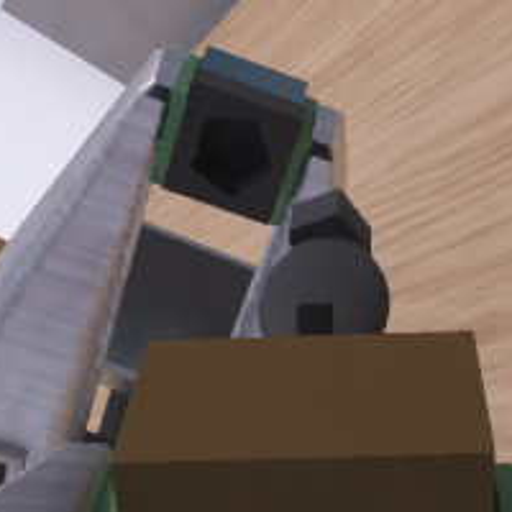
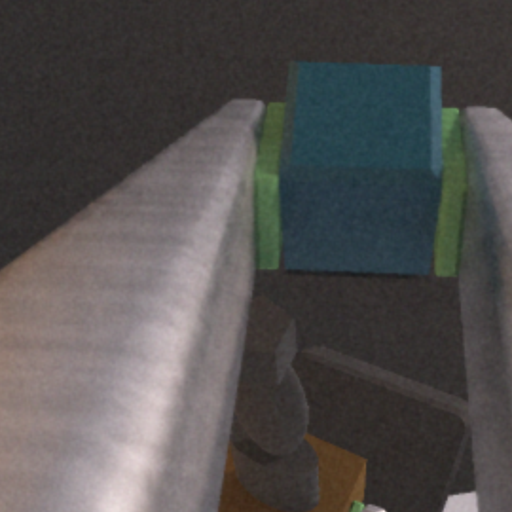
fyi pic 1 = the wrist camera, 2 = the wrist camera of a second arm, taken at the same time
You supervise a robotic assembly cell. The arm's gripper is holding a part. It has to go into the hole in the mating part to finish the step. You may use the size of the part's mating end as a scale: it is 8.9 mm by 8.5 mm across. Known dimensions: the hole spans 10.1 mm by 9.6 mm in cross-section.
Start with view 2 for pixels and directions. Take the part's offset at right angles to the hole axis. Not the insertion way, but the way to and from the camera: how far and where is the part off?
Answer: 2 mm too far from the camera
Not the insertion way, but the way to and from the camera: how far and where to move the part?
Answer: 2 mm closer to the camera
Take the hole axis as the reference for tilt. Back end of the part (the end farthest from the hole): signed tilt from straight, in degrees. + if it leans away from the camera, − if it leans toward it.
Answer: -2°
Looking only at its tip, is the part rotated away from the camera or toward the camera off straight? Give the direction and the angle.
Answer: Away from the camera, 2°
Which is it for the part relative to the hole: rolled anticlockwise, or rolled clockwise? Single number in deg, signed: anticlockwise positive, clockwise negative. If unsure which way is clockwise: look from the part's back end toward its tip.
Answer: 22
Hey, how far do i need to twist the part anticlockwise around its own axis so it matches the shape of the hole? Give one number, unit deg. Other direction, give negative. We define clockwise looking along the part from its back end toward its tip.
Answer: -22
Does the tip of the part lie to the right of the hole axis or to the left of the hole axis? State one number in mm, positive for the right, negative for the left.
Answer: -12
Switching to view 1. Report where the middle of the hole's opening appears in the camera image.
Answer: (231, 155)
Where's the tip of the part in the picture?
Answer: (328, 227)
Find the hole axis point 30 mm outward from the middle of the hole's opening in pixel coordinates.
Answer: (213, 227)
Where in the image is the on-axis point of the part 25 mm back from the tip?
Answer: (323, 313)
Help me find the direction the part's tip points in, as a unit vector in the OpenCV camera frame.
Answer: [0.04, -0.56, 0.83]
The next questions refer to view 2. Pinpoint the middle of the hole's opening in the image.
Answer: (357, 254)
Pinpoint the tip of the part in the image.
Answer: (257, 324)
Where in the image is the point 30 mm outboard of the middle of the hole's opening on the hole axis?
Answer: (353, 371)
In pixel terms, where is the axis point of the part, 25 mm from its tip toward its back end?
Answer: (268, 409)
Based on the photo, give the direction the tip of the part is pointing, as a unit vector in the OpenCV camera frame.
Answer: [-0.02, -0.58, -0.81]
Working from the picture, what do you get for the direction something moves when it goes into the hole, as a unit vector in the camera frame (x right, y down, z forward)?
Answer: [-0.02, -0.55, -0.84]
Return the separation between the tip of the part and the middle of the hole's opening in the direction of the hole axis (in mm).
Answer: 20
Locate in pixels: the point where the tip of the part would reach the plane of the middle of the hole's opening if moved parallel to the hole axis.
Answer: (246, 240)
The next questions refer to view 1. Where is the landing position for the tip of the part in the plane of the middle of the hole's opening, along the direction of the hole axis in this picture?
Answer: (328, 179)
